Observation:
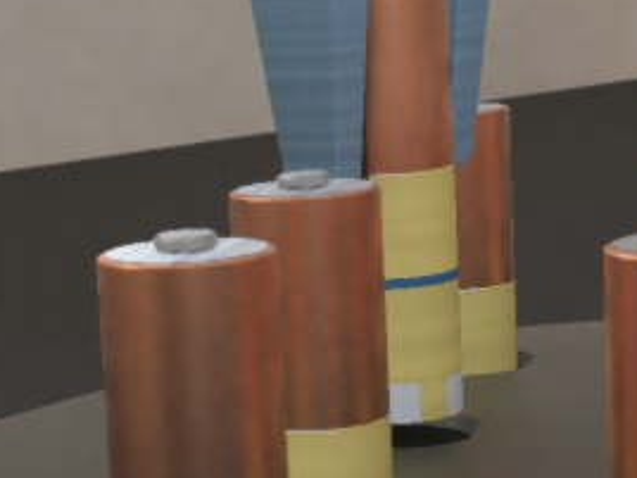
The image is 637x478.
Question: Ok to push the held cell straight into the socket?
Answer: Yes. It's lined up and straight, so slide it straight in.
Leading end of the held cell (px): (399, 412)
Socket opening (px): (399, 428)
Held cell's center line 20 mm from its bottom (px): (391, 237)
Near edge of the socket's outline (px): (400, 445)
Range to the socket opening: 25.8 cm
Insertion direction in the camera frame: [0.07, 0.98, 0.17]
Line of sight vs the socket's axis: 77 deg
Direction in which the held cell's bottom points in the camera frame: [0.08, 0.98, 0.18]
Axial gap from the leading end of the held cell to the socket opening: 2 mm
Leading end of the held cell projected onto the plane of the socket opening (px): (399, 428)
